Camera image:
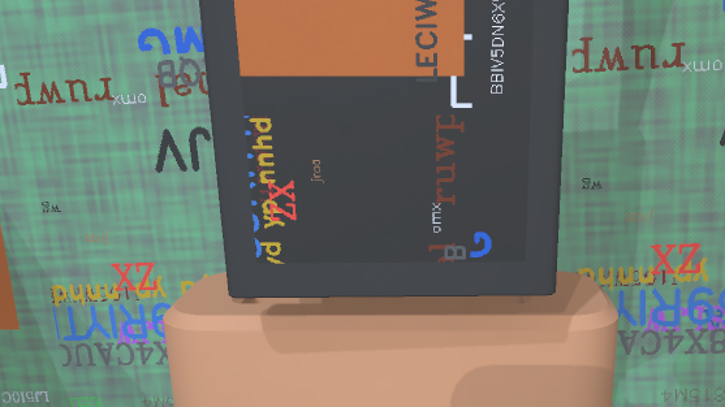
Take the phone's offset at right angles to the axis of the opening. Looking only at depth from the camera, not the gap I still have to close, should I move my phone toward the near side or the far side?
Toward the far side.

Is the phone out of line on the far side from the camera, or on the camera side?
On the camera side, 16.3 mm.

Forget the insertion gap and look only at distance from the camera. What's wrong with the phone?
Too close to the camera.

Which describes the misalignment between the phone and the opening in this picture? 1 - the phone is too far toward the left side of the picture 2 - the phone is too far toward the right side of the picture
2

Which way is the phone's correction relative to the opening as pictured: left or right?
Left

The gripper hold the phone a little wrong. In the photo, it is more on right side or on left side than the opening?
Right side
